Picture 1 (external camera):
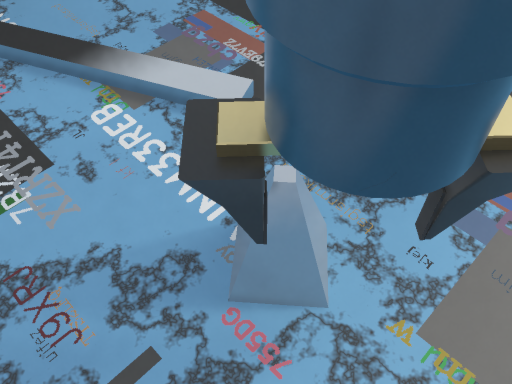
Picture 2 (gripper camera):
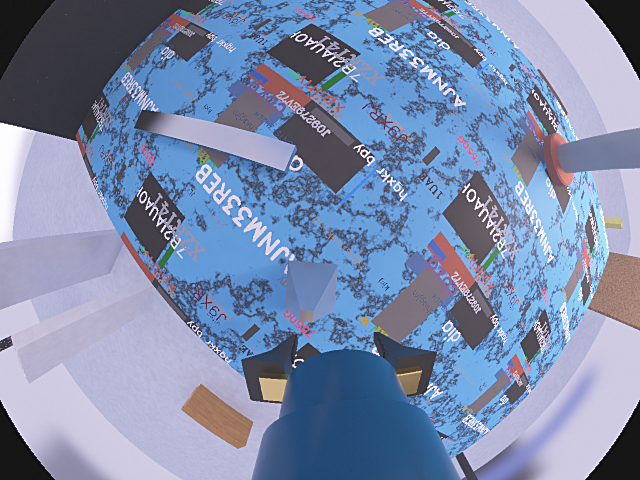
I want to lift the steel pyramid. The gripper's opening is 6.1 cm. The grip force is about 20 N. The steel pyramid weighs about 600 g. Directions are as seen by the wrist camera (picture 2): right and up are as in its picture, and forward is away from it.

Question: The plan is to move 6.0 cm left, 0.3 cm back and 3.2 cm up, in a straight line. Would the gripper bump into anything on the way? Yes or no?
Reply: Yes

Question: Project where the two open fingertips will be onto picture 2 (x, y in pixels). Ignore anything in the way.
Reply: (223, 298) and (297, 301)

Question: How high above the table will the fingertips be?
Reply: 6.2 cm
